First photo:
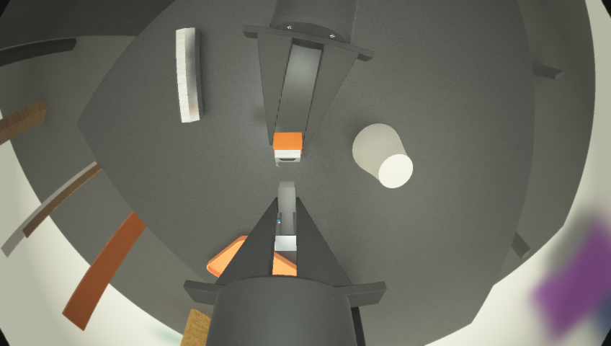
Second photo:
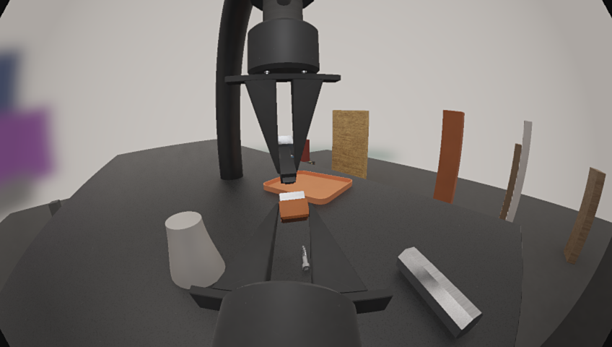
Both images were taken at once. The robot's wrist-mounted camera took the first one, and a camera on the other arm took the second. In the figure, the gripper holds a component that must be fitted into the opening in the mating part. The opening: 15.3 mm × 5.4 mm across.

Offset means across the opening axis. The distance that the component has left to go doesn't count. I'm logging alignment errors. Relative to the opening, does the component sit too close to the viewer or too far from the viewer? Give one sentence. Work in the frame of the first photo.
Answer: It sits too far from the viewer.
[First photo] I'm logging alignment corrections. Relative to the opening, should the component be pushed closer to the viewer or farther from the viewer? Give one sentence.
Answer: It should be pushed closer to the viewer.
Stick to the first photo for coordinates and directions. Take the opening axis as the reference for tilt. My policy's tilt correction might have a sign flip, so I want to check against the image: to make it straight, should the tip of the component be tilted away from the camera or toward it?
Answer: The tip should be tilted away from the camera.
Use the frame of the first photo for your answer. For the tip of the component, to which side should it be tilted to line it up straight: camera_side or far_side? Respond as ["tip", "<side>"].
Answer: ["tip", "far_side"]
